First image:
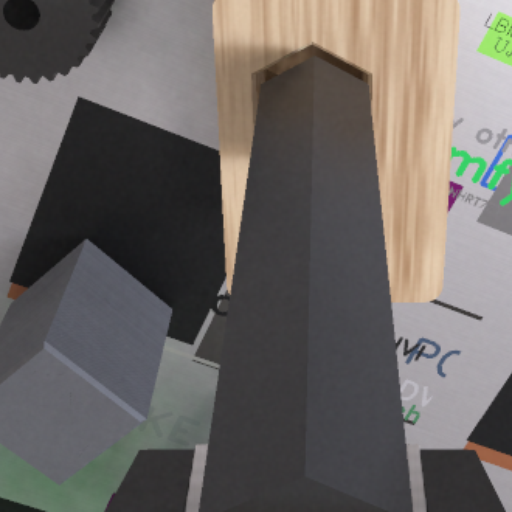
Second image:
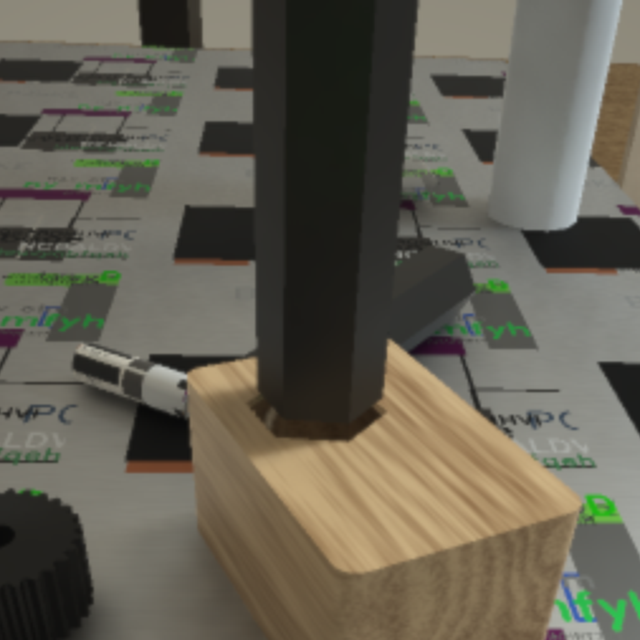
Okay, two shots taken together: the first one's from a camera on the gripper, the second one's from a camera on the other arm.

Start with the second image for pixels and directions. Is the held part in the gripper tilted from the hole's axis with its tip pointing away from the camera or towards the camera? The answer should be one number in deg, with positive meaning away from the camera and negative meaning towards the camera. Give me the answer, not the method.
0.1
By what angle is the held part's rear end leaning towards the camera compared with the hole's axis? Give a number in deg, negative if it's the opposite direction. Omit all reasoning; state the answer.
0.1
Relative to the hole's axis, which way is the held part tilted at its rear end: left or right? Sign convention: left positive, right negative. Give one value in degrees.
-0.2
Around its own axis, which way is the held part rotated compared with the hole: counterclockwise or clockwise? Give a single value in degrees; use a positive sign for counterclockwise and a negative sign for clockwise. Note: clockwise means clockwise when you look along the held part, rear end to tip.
0.0
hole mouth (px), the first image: (312, 105)
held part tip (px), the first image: (314, 112)
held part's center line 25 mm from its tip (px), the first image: (314, 160)
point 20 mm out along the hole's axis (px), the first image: (311, 141)
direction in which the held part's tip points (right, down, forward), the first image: [0.00, -0.42, 0.91]
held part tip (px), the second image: (319, 393)
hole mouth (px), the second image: (316, 407)
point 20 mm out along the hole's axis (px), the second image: (318, 331)
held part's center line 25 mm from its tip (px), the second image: (323, 294)
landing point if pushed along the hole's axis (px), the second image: (319, 407)
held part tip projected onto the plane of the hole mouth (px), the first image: (315, 105)
